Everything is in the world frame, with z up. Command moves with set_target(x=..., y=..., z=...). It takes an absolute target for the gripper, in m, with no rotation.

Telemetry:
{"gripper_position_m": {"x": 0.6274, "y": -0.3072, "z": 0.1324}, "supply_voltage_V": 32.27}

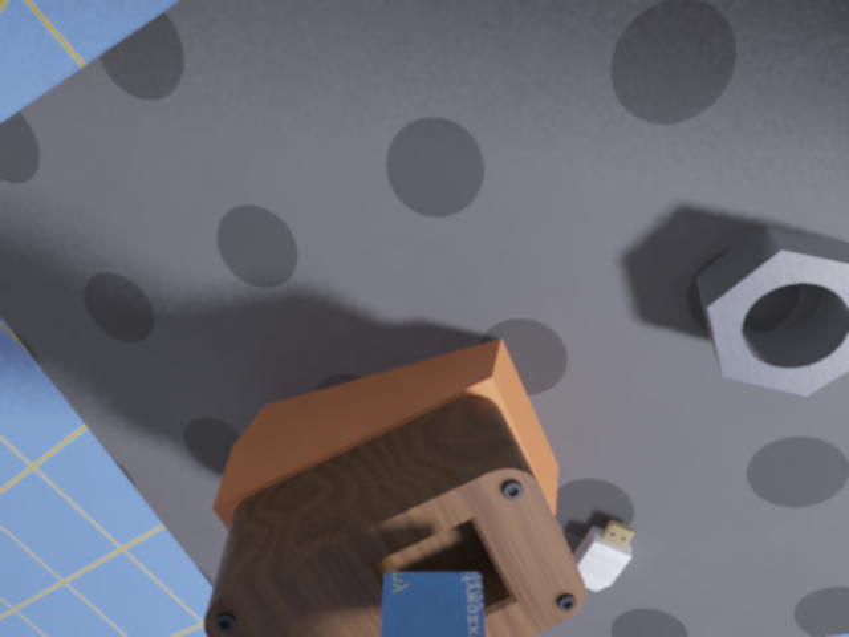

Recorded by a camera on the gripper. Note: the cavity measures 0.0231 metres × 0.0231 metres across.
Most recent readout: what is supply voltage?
32.27 V
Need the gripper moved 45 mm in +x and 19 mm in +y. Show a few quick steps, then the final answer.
Now at {"x": 0.6274, "y": -0.3072, "z": 0.1324}
Move by {"x": 0.0450, "y": 0.0190, "z": 0.0000}
x: 0.6274 + 0.0450 = 0.6724
y: -0.3072 + 0.0190 = -0.2882
z: 0.1324 + 0.0000 = 0.1324
Answer: set_target(x=0.6724, y=-0.2882, z=0.1324)
